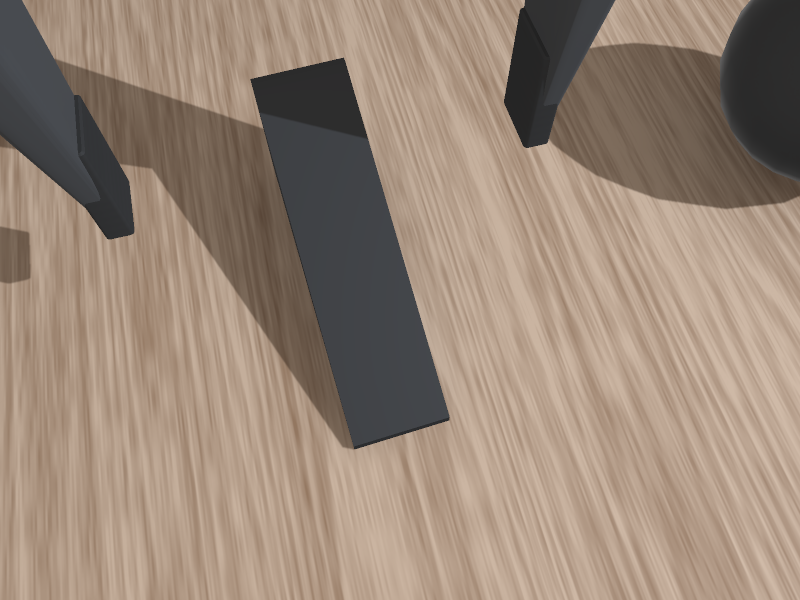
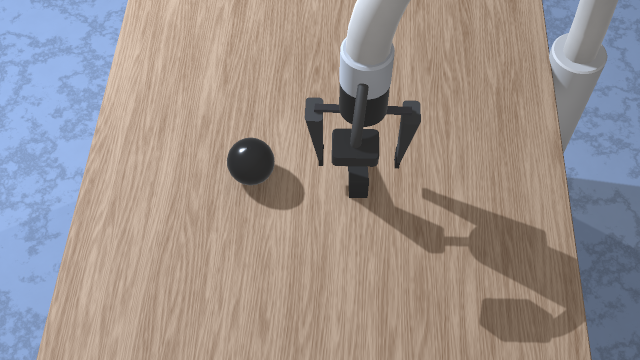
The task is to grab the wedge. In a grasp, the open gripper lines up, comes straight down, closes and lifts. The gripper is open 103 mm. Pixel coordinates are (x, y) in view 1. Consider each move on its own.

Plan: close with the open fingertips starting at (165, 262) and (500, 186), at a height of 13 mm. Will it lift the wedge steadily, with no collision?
Yes.

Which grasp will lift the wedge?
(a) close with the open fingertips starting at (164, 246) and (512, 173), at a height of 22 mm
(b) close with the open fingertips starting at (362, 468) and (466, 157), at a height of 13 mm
(a)

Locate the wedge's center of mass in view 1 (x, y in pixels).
(337, 221)

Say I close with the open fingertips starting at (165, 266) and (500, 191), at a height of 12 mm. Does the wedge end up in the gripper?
Yes.

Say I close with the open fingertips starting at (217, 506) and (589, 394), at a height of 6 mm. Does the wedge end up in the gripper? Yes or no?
No

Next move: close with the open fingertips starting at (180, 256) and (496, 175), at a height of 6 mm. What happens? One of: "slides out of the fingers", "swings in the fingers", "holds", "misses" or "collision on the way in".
holds

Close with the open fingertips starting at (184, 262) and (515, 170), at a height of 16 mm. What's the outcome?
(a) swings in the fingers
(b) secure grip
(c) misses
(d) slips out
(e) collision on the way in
b

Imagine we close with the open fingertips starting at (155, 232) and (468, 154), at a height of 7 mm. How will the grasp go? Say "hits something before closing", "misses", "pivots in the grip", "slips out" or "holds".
holds
